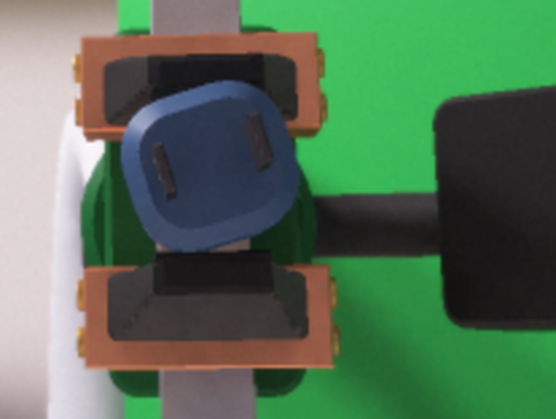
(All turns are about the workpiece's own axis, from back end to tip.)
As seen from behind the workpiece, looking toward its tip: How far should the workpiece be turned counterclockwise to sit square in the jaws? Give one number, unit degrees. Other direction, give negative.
16.3

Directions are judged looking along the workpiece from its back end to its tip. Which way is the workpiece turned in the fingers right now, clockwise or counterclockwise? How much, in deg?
clockwise, 16.3°

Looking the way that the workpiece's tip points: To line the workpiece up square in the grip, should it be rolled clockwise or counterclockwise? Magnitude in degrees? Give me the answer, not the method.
counterclockwise, 16.3°
